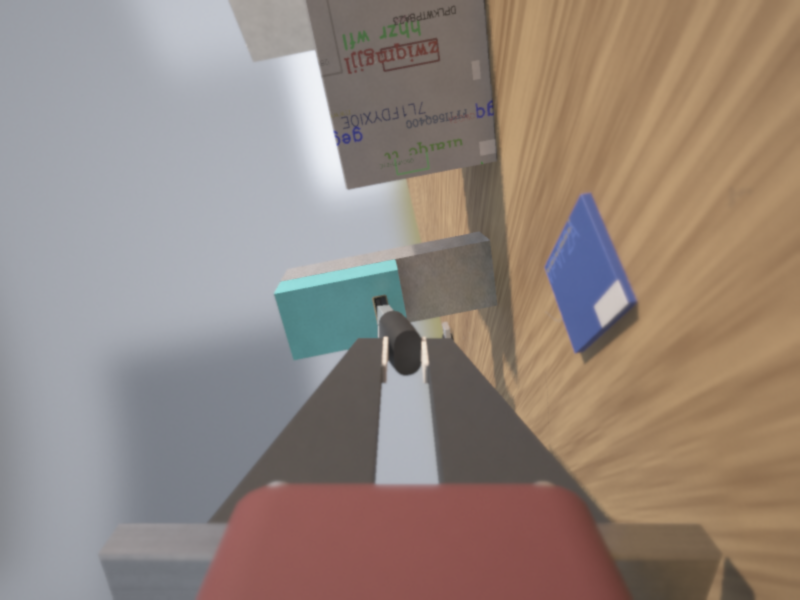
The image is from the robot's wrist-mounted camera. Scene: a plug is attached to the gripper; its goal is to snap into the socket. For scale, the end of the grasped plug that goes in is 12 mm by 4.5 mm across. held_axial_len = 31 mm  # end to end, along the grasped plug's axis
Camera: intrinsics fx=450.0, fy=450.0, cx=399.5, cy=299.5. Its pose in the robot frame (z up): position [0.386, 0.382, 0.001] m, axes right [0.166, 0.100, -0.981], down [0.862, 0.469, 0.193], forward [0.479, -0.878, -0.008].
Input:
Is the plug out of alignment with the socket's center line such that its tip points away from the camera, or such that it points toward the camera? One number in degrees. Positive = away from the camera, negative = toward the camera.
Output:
3
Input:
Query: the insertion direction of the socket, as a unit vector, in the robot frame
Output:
[0.15, -0.99, 0.00]
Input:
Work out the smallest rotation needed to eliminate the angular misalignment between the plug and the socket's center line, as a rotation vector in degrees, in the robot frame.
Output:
[12, 2, -2]
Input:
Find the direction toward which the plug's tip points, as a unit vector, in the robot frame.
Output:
[0.17, -0.96, 0.21]
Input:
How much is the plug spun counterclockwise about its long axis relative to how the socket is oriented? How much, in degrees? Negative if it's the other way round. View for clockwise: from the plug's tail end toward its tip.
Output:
-10
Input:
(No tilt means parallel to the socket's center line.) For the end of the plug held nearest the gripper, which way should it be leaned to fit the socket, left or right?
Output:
left
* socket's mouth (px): (382, 311)
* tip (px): (383, 321)
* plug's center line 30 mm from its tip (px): (406, 351)
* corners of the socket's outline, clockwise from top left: (373, 297), (385, 295), (391, 324), (379, 326)
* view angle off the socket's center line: 21°
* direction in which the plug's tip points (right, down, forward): [-0.27, -0.26, 0.93]
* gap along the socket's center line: 10 mm
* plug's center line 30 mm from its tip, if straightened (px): (387, 359)
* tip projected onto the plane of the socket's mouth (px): (382, 311)
